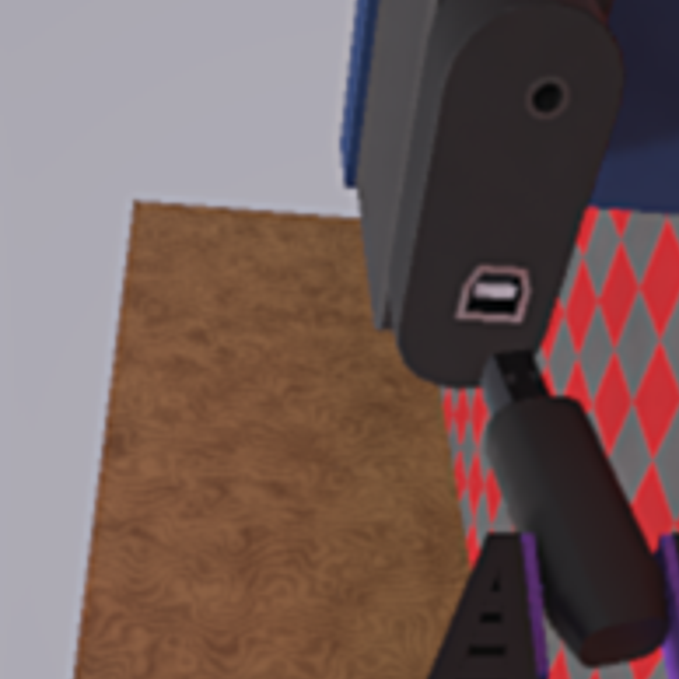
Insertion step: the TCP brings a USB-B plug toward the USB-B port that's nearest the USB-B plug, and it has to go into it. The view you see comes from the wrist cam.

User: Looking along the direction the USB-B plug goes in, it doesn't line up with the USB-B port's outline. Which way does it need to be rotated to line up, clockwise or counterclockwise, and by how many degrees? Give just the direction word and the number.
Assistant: clockwise 8
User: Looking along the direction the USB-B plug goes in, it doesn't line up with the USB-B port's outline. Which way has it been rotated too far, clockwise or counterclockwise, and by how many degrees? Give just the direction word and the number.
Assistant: counterclockwise 8
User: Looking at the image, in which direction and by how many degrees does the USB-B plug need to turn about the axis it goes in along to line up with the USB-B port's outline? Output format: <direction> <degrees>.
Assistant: clockwise 8
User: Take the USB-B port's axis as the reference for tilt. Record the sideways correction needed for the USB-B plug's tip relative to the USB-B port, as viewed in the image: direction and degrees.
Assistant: Right, 6°
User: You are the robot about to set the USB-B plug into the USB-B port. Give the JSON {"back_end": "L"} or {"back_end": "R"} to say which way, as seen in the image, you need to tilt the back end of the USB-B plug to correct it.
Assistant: {"back_end": "L"}
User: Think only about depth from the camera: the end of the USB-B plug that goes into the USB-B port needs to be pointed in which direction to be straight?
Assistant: Away from the camera
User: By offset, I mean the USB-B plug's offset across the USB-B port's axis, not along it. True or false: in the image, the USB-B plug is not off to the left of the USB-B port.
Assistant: False
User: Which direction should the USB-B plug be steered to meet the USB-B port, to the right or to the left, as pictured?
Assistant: It should be steered to the right.
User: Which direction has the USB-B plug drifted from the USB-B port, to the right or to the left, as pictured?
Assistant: It has drifted to the left.
